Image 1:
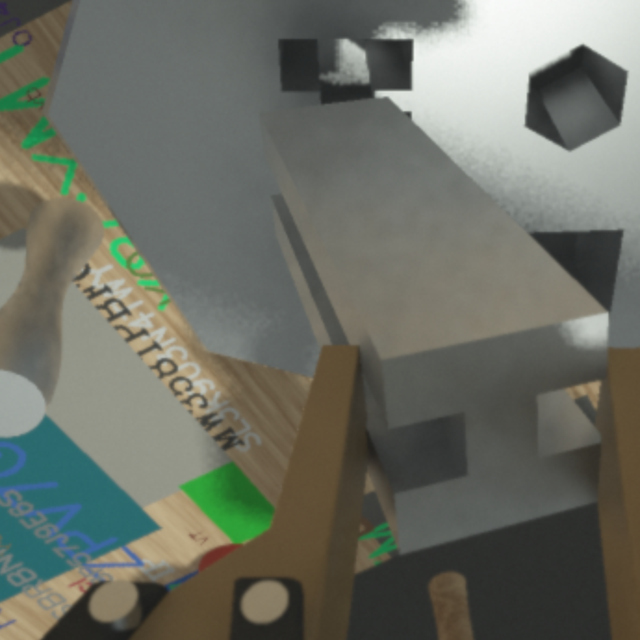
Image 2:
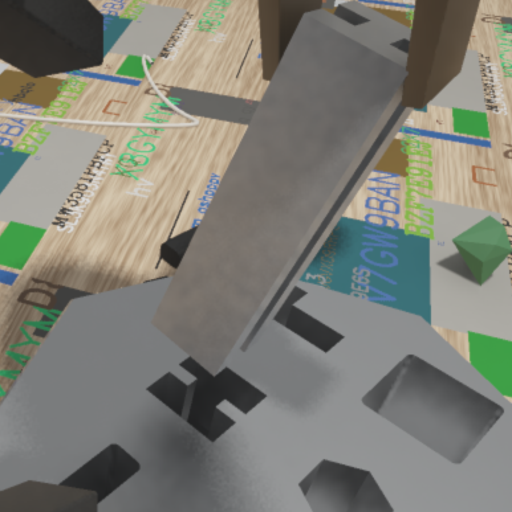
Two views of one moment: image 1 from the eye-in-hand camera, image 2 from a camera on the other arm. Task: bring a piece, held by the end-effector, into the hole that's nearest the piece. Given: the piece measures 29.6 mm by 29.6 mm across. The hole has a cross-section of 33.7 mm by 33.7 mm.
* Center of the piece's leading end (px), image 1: [331, 166]
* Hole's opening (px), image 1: [347, 101]
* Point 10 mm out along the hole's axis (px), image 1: [349, 117]
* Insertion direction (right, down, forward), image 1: [-0.16, -0.53, 0.83]
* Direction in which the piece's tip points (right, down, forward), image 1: [-0.33, -0.38, 0.86]
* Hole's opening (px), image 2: [206, 392]
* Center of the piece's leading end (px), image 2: [204, 332]
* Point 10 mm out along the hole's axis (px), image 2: [210, 375]
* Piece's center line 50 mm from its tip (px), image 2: [265, 227]
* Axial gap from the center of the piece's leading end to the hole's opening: 31.8 mm
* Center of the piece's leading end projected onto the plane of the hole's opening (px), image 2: [191, 387]
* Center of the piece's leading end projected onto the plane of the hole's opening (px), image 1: [327, 110]
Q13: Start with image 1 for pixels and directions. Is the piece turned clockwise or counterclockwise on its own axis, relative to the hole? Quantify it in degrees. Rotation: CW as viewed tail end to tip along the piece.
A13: Counterclockwise, 4 degrees
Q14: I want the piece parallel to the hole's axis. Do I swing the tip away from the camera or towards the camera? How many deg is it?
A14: Towards, 8 degrees
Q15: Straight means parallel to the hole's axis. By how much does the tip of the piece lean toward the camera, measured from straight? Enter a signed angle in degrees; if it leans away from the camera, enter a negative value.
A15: -8°
